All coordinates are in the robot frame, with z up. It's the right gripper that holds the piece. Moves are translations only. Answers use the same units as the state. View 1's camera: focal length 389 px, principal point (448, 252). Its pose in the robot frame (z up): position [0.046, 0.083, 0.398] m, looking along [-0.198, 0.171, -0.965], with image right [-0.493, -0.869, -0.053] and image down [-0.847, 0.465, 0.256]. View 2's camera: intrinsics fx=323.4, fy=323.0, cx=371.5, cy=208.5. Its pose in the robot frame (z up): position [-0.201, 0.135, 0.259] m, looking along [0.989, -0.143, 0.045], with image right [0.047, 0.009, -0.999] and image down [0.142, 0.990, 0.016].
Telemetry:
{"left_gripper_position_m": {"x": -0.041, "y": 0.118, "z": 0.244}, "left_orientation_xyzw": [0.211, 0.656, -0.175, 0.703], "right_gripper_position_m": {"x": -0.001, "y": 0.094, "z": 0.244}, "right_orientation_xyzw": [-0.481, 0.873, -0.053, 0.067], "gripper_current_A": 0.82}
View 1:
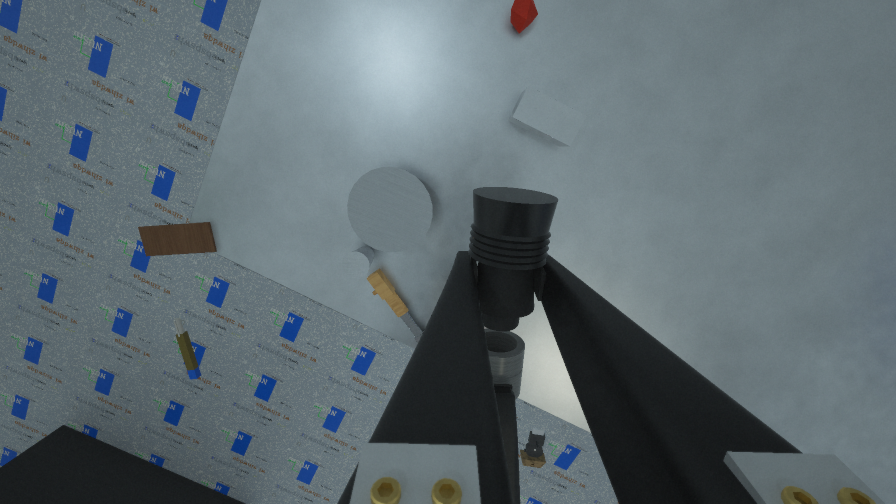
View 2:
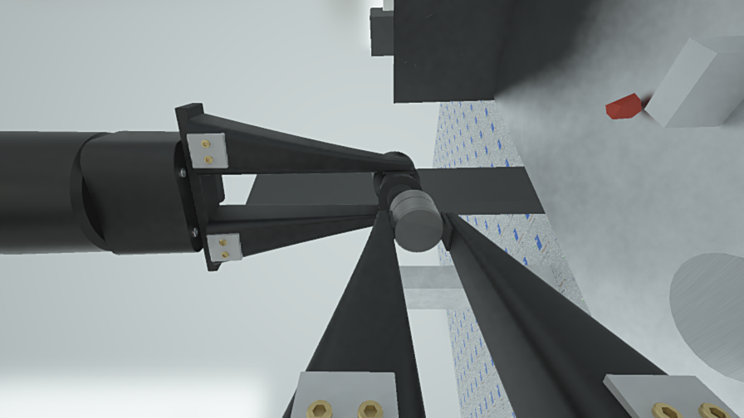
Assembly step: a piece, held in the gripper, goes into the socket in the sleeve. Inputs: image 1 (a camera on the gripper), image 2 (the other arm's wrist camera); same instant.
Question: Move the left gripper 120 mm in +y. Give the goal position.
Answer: {"x": -0.041, "y": 0.238, "z": 0.244}
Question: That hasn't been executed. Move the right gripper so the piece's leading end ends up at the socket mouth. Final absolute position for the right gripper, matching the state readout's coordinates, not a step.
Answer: {"x": -0.011, "y": 0.099, "z": 0.239}
